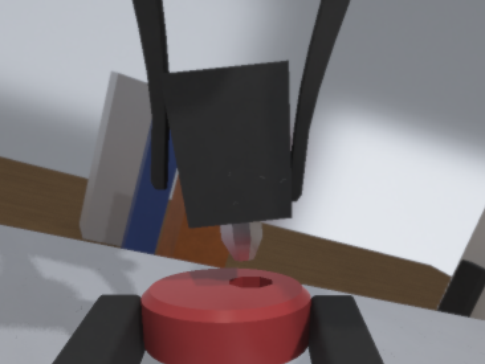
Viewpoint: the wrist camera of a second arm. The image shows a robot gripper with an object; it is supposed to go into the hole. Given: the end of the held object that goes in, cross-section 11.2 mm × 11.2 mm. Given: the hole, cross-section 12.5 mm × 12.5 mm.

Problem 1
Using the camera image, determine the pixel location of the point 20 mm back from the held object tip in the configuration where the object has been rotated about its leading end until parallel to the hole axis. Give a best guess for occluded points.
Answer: (244,185)
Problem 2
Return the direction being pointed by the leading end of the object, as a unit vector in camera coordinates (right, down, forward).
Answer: [0.10, 0.94, 0.32]
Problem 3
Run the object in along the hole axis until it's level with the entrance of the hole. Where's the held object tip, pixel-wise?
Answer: (244,285)
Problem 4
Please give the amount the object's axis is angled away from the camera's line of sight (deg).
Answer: 78
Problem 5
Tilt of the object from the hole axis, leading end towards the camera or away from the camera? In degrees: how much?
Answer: 1° towards
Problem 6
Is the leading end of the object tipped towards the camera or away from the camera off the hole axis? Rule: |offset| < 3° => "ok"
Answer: ok
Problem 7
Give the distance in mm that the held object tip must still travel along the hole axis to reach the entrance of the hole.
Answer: 7.7 mm
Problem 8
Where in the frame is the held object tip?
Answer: (244,258)
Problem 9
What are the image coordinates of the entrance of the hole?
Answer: (250,281)
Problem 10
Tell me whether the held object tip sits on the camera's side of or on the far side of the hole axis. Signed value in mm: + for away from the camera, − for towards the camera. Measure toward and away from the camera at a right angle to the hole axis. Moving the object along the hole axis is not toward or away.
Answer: -3.8
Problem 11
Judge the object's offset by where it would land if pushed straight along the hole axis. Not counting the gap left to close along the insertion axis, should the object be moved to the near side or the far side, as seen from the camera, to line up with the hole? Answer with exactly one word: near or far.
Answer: far
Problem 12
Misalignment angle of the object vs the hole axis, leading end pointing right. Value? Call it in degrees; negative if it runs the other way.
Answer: 6
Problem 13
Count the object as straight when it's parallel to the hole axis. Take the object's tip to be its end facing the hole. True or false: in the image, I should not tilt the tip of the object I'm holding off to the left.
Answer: False
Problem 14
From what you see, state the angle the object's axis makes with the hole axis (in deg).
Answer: 6
